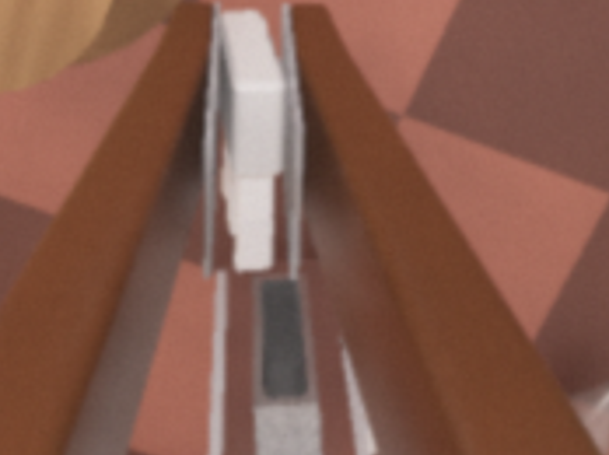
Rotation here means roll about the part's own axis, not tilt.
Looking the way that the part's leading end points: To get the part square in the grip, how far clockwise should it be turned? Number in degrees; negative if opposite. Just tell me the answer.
7.6
